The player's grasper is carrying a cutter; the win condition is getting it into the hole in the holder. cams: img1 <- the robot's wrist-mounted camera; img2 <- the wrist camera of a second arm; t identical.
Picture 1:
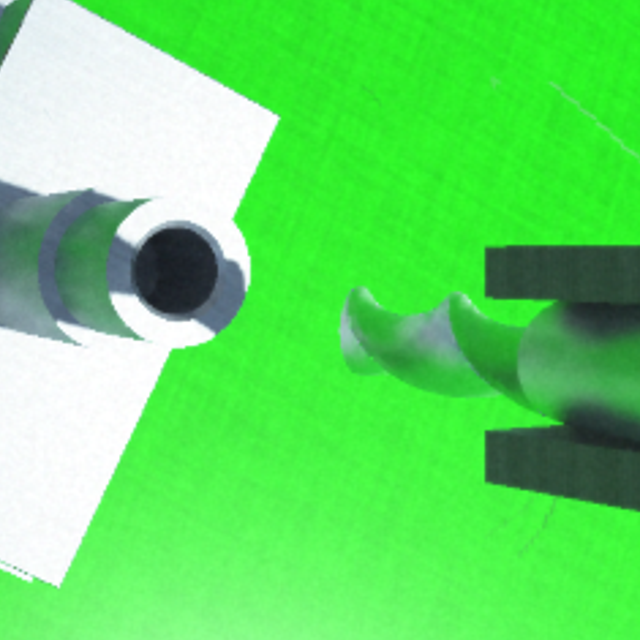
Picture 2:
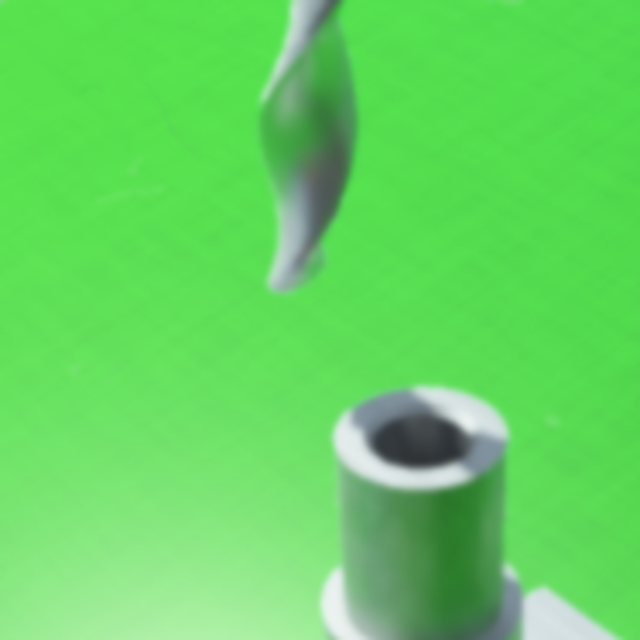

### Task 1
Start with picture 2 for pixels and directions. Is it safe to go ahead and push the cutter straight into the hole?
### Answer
No. Tilt the cutter's back end 6.4 degrees to the left and 3.4 degrees away from the viewer, pivoting on its leading end. Move the cutter 10.6 mm to the right and 11.6 mm toward the viewer. Then slide it straight in.
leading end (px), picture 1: [359, 330]
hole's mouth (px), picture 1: [178, 270]
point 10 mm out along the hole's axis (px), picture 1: [215, 272]
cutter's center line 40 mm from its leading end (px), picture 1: [565, 359]
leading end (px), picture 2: [298, 270]
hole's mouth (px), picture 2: [421, 435]
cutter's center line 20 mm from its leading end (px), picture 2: [311, 70]
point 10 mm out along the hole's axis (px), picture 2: [419, 342]
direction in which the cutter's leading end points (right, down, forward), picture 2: [-0.14, 0.76, 0.63]
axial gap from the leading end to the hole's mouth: 10.9 mm
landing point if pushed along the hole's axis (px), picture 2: [304, 369]
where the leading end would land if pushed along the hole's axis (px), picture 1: [309, 324]
